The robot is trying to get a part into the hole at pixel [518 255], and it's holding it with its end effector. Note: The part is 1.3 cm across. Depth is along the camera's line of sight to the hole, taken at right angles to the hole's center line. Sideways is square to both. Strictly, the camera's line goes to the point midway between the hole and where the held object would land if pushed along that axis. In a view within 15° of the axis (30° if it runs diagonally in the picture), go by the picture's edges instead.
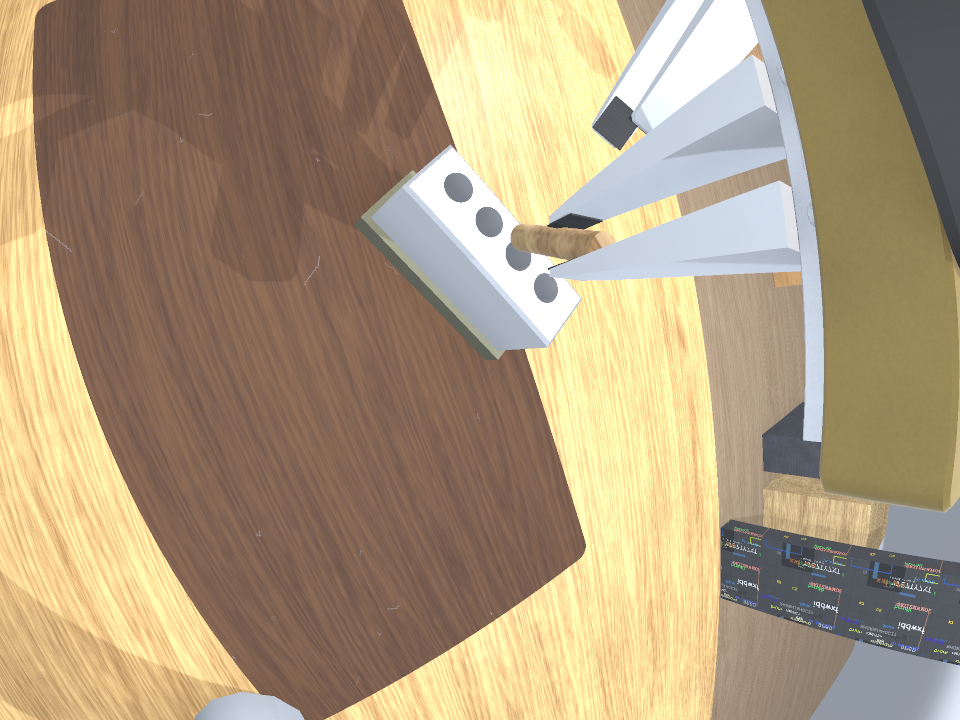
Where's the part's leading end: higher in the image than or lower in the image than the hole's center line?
Higher
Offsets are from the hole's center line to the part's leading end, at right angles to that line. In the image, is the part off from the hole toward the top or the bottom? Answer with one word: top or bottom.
top
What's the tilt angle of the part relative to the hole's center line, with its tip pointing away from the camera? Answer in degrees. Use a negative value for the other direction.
9.2
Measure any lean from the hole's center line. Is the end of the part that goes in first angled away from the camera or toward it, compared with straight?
away
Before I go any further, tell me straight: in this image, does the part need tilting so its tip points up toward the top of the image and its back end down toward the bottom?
No
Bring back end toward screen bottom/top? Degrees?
Toward screen top, 15.2°
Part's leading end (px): (522, 237)
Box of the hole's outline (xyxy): [505, 240, 531, 270]
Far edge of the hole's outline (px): (530, 251)
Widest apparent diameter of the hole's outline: 31 px
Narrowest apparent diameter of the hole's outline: 25 px
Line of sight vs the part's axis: 31.6°
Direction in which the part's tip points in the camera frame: [-0.46, -0.29, 0.84]
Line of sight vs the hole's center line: 36.5°
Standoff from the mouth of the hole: 3.9 mm
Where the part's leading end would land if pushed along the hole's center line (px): (517, 239)
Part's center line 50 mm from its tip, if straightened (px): (596, 208)
